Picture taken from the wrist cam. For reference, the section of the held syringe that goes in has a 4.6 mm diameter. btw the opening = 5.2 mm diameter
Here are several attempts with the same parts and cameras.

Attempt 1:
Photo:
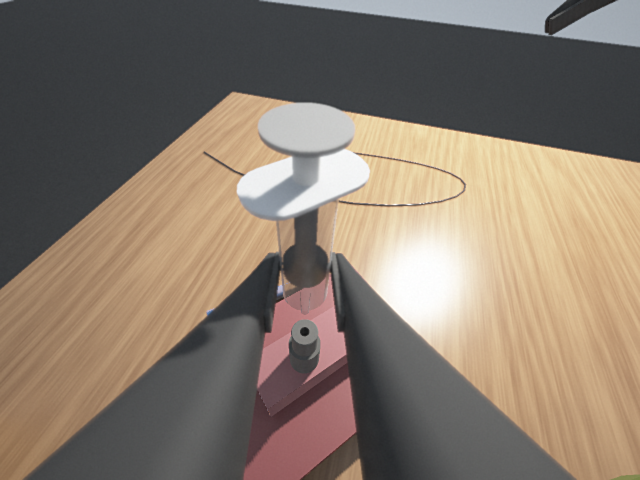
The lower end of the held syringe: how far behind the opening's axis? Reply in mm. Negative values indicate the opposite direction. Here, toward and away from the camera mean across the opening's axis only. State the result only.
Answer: 0
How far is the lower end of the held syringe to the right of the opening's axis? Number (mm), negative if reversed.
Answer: 0

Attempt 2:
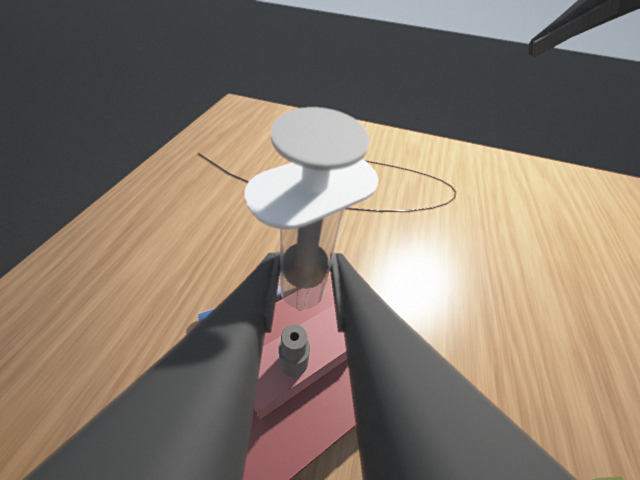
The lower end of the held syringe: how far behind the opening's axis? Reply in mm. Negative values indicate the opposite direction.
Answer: 2
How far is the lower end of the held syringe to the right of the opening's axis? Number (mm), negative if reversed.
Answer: 2

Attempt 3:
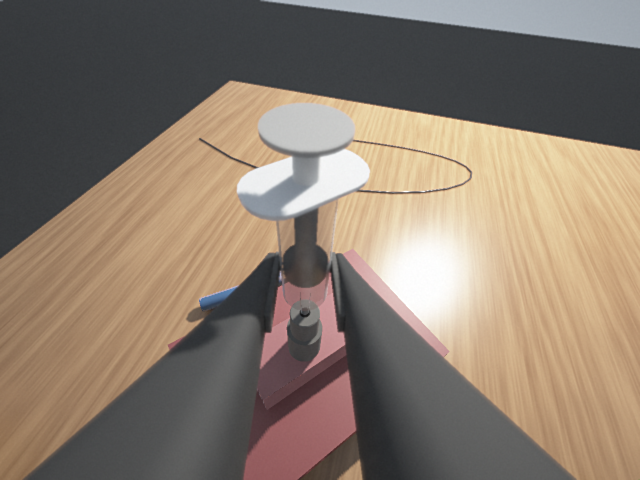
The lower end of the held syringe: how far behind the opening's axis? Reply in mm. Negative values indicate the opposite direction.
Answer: 0
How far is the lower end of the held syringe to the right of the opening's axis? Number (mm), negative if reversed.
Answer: 0

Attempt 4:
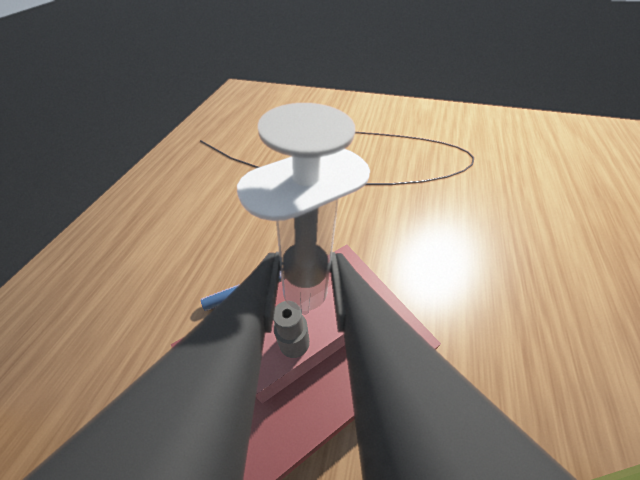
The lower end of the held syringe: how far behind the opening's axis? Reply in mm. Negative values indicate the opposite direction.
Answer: -5
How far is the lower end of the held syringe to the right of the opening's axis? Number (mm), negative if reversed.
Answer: 9
